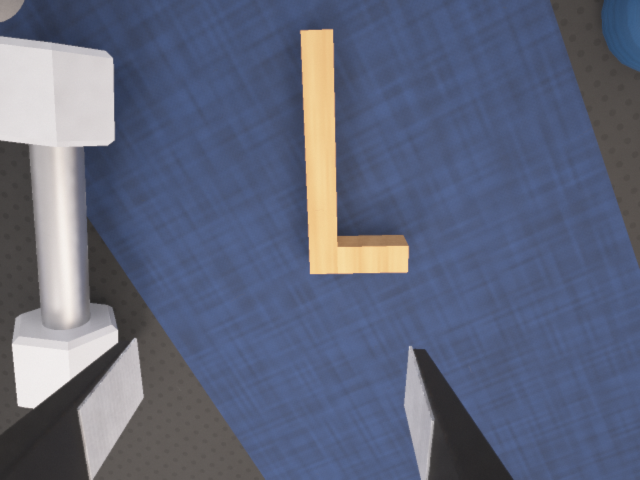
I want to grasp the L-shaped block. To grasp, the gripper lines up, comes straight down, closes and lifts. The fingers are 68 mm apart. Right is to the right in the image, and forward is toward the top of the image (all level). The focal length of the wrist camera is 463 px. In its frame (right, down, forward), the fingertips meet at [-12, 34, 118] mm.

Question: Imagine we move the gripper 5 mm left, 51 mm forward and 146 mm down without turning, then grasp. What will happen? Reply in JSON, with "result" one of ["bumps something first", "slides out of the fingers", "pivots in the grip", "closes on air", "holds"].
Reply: {"result": "holds"}
